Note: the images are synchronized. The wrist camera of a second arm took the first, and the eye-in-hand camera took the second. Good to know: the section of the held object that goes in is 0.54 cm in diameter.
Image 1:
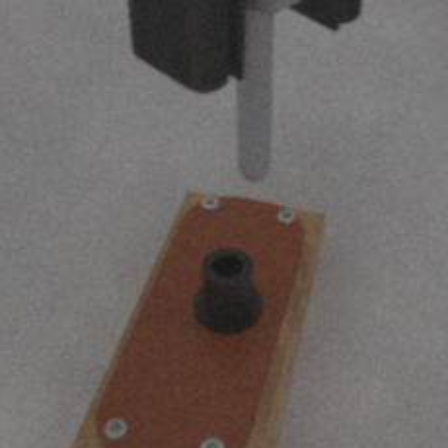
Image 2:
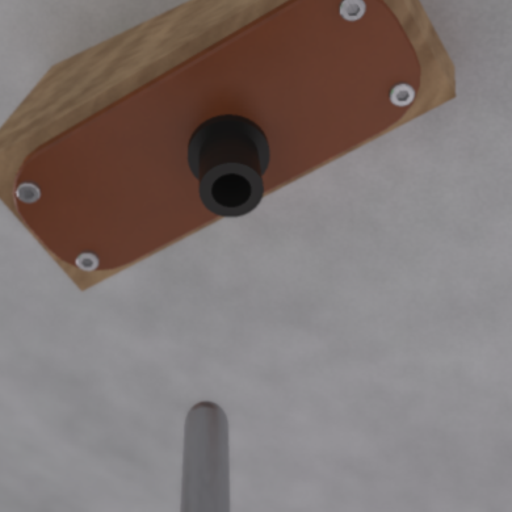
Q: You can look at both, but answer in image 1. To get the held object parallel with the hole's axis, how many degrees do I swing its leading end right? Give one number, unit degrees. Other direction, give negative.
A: -1
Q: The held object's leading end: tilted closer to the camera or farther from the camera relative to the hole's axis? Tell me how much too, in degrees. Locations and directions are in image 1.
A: Farther, 1 degree
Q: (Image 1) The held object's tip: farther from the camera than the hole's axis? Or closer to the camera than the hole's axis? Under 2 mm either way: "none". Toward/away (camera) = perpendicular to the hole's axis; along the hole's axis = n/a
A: Closer
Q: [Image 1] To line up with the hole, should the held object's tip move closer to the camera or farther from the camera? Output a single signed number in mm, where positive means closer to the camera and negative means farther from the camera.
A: -10.9
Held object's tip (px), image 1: (254, 177)
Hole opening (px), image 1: (227, 265)
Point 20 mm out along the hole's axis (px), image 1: (227, 185)
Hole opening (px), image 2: (231, 190)
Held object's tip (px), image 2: (206, 406)
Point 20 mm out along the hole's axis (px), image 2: (238, 277)
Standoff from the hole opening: 30.4 mm
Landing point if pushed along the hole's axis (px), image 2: (204, 246)
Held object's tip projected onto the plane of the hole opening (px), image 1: (251, 306)
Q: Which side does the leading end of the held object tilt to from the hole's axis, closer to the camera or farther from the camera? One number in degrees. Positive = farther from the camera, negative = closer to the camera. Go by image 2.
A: 0
